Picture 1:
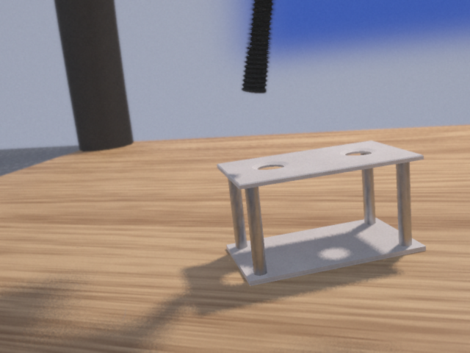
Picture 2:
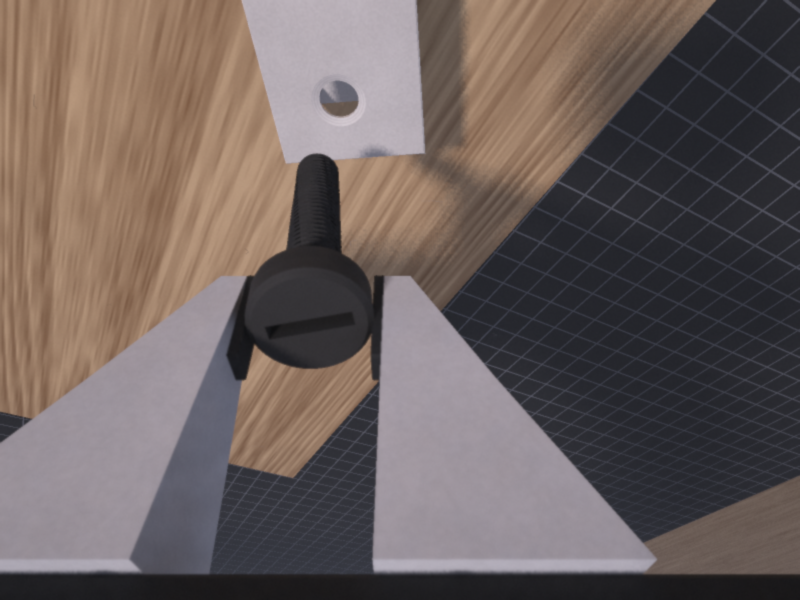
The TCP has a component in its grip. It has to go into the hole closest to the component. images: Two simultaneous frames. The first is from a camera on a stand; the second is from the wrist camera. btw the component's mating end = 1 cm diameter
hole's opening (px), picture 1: x=270, y=165
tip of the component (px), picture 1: x=253, y=91
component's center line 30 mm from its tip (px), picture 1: x=262, y=8
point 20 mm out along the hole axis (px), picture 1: x=265, y=113
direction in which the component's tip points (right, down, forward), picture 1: [-0.10, 0.95, 0.30]
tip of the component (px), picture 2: x=318, y=172
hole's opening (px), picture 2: x=338, y=101
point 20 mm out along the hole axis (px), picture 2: x=332, y=141
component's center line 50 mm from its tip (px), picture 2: x=311, y=294
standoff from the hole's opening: 28.6 mm
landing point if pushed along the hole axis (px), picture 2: x=329, y=112
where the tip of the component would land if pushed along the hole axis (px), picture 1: x=261, y=165
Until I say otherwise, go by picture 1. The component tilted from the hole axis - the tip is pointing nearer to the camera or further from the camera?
further
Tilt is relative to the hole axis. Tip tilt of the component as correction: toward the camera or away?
As correction, the tip should be tilted 4° toward the camera.
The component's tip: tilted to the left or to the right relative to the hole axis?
left
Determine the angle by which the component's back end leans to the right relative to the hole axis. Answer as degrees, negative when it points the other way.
12
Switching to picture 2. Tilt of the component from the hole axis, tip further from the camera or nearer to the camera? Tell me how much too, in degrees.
further, 12°
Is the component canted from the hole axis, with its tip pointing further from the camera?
yes
